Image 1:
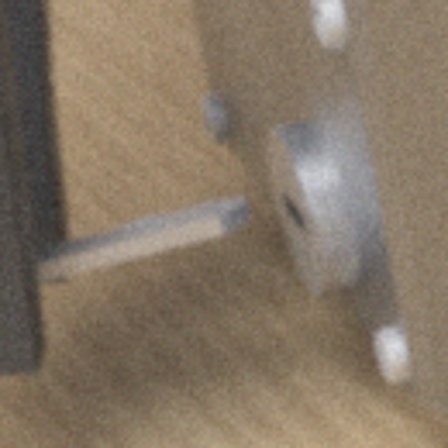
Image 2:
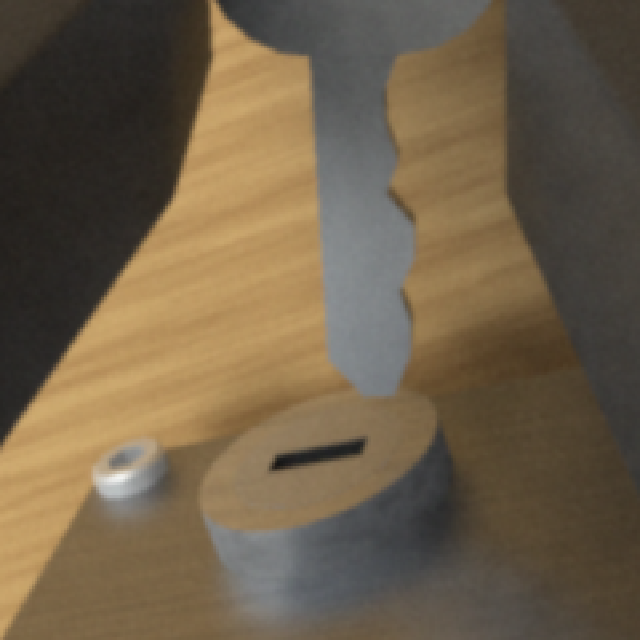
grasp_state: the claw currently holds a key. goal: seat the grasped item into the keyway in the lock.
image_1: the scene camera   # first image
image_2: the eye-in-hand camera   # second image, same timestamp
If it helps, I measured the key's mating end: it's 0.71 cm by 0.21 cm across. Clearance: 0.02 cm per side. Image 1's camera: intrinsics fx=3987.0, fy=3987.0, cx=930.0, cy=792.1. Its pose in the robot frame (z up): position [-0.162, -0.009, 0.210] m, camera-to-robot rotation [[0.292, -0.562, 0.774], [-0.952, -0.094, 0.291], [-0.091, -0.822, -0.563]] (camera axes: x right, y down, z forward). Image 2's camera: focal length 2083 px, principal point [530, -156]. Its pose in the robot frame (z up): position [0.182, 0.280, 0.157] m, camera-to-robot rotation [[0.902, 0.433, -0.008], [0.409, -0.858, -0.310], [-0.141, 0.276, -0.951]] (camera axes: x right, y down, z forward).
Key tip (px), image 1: [247, 208]
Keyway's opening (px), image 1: [294, 213]
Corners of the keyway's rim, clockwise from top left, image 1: [282, 190], [302, 215], [306, 236], [286, 210]
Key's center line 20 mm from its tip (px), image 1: [69, 255]
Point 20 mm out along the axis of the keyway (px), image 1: [115, 261]
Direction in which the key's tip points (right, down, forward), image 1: [0.96, -0.26, 0.04]
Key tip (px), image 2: [380, 390]
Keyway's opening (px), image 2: [318, 455]
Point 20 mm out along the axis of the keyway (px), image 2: [232, 213]
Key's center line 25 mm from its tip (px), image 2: [361, 59]
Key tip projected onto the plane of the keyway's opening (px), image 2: [395, 434]
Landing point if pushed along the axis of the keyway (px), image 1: [280, 199]

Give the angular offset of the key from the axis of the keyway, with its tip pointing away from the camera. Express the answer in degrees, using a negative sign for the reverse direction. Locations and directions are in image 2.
-1

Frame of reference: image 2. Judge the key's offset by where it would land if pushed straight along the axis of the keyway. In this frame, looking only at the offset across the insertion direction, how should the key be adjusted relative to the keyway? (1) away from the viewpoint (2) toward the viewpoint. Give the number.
1

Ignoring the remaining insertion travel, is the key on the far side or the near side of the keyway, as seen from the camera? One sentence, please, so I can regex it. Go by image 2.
It is on the near side.

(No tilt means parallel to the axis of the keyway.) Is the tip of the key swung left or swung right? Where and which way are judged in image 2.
It's swung left.

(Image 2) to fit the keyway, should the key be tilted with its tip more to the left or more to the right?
right
